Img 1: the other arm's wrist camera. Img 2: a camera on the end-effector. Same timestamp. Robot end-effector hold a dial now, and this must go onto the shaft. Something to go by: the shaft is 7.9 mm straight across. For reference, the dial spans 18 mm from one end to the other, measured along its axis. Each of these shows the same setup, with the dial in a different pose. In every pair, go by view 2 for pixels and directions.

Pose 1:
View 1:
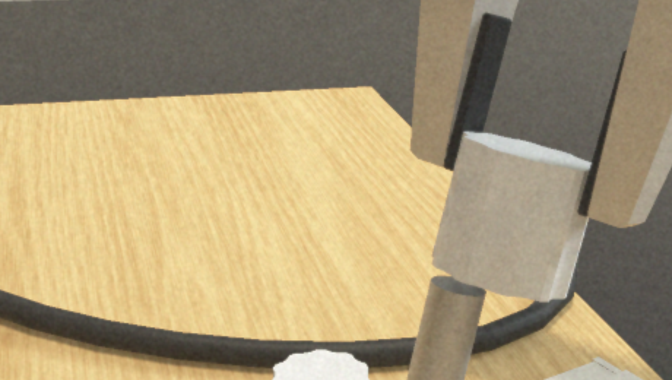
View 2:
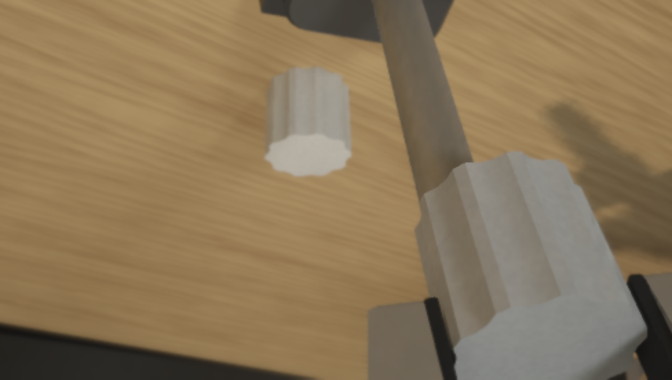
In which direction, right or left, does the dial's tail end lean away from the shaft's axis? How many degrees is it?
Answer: 0°
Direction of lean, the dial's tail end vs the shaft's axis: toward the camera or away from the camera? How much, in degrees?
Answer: Toward, 2°
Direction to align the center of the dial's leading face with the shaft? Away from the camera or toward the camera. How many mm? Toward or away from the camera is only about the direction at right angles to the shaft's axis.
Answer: Away, 2.0 mm
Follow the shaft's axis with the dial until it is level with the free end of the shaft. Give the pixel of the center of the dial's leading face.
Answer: (492,196)
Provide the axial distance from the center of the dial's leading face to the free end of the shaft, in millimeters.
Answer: 2.4 mm

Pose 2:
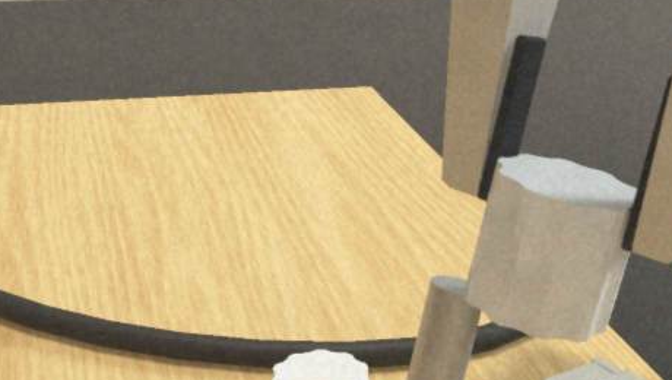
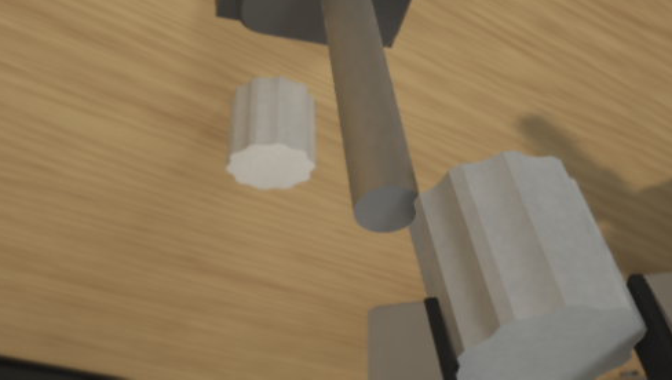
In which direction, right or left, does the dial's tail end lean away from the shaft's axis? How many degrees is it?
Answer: Right, 2°
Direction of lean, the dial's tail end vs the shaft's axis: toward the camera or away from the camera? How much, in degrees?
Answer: Away, 6°
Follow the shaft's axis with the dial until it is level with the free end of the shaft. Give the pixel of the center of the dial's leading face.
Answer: (489,199)
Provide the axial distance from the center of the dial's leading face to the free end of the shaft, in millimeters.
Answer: 1.2 mm
